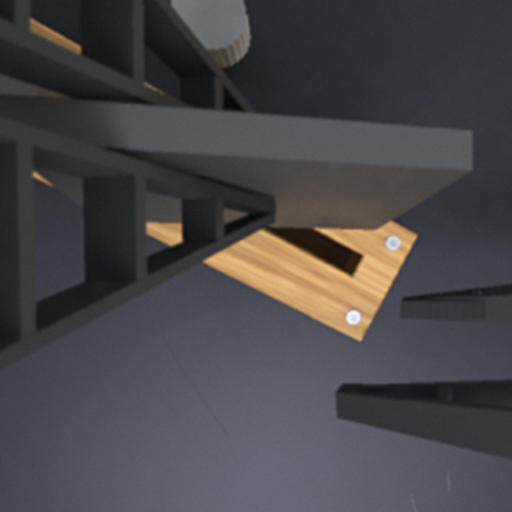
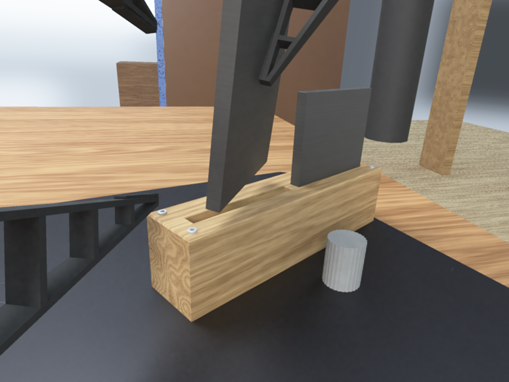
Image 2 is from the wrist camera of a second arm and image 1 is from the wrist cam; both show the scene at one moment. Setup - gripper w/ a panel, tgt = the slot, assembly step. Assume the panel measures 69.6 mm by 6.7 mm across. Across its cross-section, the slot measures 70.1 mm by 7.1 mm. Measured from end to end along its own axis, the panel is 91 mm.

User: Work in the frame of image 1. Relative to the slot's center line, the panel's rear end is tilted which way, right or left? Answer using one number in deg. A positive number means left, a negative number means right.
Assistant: -4
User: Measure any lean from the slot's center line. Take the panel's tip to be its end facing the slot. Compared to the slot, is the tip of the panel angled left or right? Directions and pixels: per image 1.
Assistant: Left.
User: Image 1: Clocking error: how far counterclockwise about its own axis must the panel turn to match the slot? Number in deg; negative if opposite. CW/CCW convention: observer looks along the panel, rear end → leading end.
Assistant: -27
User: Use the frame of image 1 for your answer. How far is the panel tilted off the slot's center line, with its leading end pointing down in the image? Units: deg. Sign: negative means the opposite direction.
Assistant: 7
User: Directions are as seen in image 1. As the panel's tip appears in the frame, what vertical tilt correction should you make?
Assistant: Tip tilted up
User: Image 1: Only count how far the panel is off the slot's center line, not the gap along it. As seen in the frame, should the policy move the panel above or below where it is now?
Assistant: Above
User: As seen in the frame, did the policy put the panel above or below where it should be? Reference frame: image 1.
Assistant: Below
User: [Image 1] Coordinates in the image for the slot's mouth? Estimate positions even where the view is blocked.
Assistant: [245, 205]
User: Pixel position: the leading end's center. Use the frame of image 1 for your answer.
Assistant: [245, 213]
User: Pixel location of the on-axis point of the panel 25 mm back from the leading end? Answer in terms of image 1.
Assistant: [246, 199]
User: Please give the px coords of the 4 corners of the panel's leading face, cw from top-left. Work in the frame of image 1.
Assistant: [100, 194], [375, 206], [375, 230], [100, 221]
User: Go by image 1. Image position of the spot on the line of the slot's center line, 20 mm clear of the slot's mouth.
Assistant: [241, 204]
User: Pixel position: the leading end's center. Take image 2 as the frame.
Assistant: [241, 181]
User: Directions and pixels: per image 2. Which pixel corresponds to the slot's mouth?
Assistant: [244, 201]
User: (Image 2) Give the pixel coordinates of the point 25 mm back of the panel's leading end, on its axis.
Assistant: [246, 136]
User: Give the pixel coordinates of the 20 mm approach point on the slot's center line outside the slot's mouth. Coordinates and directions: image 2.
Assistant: [245, 165]
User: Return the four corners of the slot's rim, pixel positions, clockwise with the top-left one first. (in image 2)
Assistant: [184, 217], [283, 185], [292, 189], [193, 222]
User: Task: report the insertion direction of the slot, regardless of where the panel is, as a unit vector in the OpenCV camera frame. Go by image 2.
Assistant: [-0.04, 0.93, 0.36]
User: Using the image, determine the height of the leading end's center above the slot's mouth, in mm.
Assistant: 11
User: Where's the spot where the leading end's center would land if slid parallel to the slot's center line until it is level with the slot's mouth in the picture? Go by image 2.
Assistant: [240, 201]
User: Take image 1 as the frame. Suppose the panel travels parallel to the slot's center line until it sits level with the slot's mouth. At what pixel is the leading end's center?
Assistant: [247, 213]
